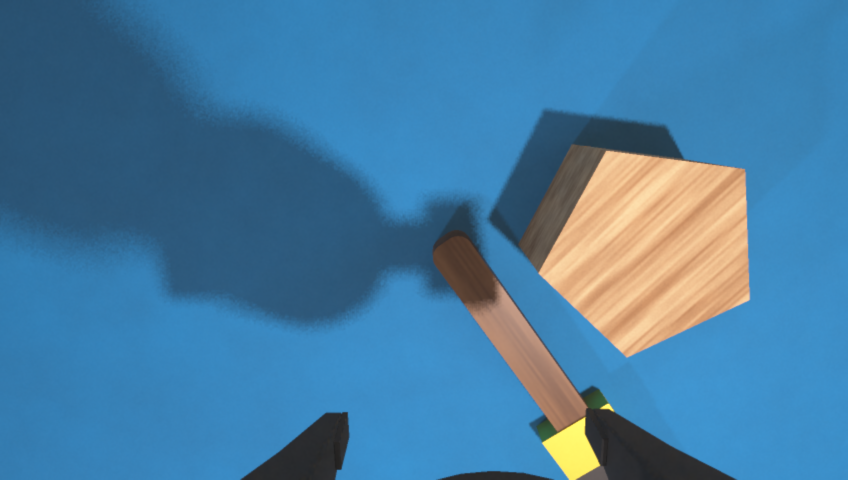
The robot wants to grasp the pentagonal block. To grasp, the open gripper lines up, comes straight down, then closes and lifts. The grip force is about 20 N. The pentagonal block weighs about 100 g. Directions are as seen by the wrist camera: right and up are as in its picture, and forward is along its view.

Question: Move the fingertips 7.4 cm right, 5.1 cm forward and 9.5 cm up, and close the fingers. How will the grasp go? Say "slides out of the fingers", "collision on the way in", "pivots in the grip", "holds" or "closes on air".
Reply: holds

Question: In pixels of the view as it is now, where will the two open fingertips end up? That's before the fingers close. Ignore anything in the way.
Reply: [549, 146] and [727, 142]

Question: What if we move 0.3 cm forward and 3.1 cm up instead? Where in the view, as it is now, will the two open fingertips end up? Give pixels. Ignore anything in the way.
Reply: [350, 322] and [581, 318]
